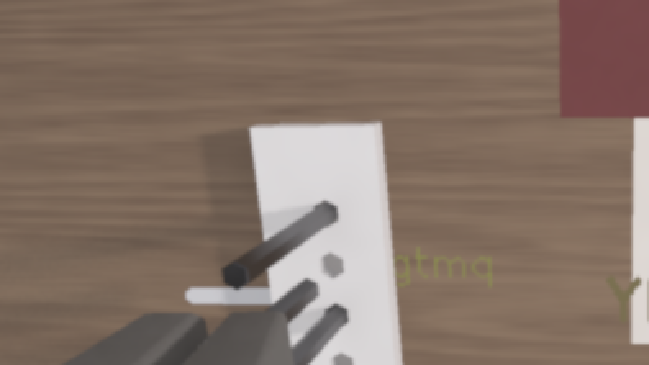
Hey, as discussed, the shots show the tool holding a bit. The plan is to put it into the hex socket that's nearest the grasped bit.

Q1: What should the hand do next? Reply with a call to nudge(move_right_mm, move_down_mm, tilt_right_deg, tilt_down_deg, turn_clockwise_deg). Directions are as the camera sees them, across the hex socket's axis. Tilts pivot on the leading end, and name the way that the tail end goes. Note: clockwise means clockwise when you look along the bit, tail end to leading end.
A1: nudge(-0.3, -0.1, 0, 0, 0)

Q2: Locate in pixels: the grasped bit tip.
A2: (308, 289)

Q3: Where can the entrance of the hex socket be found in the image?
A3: (331, 265)

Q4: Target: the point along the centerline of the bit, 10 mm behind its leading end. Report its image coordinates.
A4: (289, 305)

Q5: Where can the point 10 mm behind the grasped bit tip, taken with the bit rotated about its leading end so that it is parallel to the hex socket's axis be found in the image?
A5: (289, 306)

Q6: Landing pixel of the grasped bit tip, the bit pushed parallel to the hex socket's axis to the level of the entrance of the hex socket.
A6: (333, 266)

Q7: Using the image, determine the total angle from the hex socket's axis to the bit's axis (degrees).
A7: 0
